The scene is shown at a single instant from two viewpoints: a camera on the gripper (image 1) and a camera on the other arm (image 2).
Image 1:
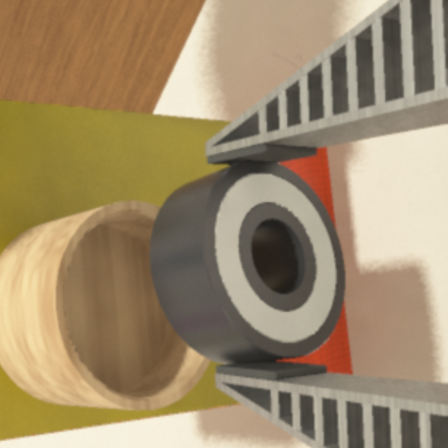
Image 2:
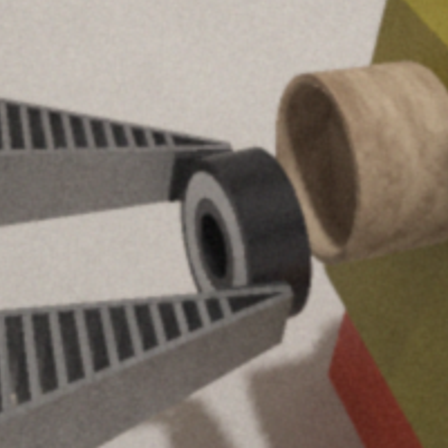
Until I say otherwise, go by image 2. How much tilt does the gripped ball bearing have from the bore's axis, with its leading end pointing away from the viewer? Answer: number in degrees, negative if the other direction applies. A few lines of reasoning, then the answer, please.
If it were straight, the gripped ball bearing would be seen about 68° from end-on
It's seen about 66° from end-on
Its tail end leans 68 - 66 = 2° toward the viewer, so its leading end points away from the viewer
So: 2
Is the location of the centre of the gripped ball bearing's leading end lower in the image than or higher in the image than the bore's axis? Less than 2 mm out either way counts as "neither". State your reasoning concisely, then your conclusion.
Leading end at (269, 230), bore at (313, 167)
Gap along the axis ≈ 12.5 mm
Pushed straight in, it lands at (315, 221)
Its miss has a component of 53.6 px toward the bottom of the picture
Scale that way ≈ 4.16 px/mm
Offset = 53.6 / 4.16 = 12.9 mm
So: Lower
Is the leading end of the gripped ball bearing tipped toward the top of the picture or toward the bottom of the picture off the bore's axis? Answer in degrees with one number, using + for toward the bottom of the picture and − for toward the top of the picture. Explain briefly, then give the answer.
Leading end at (269, 230)
10 mm back along its center line: (232, 240)
If it were straight, that would be at (231, 237)
The difference has a component of 3.0 px toward the bottom of the picture
At about 4.37 px/mm, that's 3.0 / 4.37 = 0.7 mm
Its tail end leans asin(0.7 / 10) = 4° that way, so its leading end points toward the top of the picture
So: -4
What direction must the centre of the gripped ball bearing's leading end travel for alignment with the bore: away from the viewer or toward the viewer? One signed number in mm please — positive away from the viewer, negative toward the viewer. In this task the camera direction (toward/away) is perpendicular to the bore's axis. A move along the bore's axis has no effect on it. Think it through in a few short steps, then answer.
Image 2: leading end at (269, 230), bore at (313, 167)
Image 1: leading end at (222, 270), bore at (142, 303)
Let g be the gap along the axis, d the offset away from image 2's camera, and s the offset downward in image 2
s ≈ 12.9 mm
In image 2 it looks 13.3 mm out along the axis: 0.9 g + 0.43 d - 0.01 s = 13.3
In image 1 it looks -5.5 mm across the axis (down is positive): 0.72 d - 0.7 s = -5.5
Solving: g = 12.6 mm, d = 4.9 mm
So: -4.9
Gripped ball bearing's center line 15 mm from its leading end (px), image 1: (278, 256)
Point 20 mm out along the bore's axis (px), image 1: (208, 296)
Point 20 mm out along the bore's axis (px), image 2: (239, 179)
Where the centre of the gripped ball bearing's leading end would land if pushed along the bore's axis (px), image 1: (182, 276)
